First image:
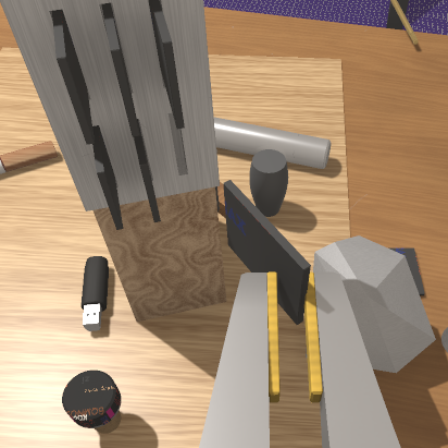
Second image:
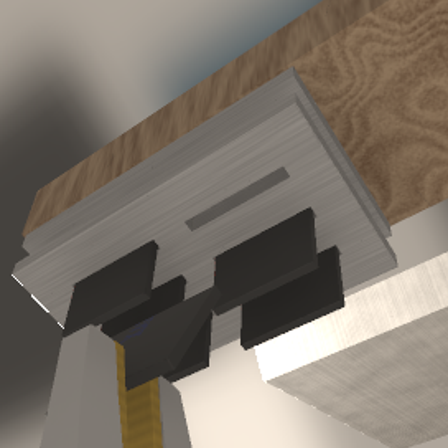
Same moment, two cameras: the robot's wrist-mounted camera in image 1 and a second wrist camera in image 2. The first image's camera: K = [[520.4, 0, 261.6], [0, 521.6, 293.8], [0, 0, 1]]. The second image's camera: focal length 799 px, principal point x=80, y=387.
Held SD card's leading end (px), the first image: x=228, y=214
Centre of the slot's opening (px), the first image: x=178, y=145
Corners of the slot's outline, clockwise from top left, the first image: x=168, y=113, x=178, y=111, x=188, y=174, x=179, y=175
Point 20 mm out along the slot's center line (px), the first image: x=190, y=189
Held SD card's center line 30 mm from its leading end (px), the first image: x=298, y=292
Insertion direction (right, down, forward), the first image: [-0.26, -0.81, 0.53]
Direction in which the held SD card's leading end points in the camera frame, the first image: [-0.58, -0.68, 0.44]
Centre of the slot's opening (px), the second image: x=235, y=200
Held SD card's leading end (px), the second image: x=163, y=316
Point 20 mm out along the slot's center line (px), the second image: x=233, y=253
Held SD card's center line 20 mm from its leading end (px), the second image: x=130, y=361
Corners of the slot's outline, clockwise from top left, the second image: x=184, y=221, x=283, y=165, x=290, y=176, x=191, y=231
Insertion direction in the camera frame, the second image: [0.16, -0.70, 0.70]
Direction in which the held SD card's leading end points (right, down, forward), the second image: [0.36, -0.44, 0.82]
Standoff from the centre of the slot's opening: 41.3 mm
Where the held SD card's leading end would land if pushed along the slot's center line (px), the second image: x=179, y=198
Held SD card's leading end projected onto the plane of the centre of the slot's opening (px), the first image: x=197, y=115
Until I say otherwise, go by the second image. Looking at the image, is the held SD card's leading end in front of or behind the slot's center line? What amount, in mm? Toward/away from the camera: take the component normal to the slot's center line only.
Behind, 0.3 mm
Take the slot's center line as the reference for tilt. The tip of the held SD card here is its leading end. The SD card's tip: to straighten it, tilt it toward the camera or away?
Toward, by 17°.
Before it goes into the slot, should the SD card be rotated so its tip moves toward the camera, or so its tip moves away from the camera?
It should be rotated so its tip moves toward the camera.
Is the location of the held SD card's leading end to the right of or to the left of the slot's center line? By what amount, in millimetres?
Left, 12.3 mm
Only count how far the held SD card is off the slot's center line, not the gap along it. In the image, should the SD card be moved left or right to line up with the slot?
Right
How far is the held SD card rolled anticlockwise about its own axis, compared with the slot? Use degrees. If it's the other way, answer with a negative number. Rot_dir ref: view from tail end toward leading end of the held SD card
0
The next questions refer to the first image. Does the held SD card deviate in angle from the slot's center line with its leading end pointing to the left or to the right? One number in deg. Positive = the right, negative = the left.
-20
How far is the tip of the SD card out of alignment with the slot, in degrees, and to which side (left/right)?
20 degrees, left
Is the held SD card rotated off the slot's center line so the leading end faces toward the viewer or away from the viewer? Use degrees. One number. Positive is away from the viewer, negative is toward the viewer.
-3
